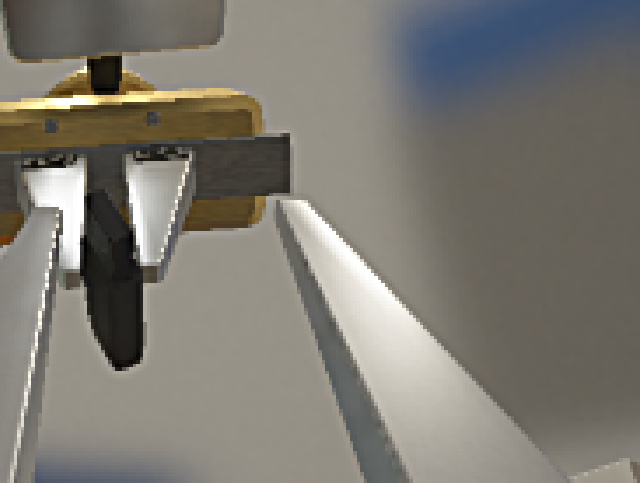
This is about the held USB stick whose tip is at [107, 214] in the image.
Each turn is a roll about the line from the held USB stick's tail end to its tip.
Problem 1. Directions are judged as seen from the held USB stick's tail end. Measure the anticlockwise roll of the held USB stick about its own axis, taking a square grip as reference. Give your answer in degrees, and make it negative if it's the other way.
-23.0
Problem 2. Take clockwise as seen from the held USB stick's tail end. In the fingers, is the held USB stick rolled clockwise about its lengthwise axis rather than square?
yes
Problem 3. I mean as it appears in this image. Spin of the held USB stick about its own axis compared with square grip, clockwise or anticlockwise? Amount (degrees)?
anticlockwise, 23.0°
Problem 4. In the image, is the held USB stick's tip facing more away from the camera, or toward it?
toward
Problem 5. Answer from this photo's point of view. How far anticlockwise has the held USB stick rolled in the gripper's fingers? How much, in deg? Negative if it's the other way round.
23.0
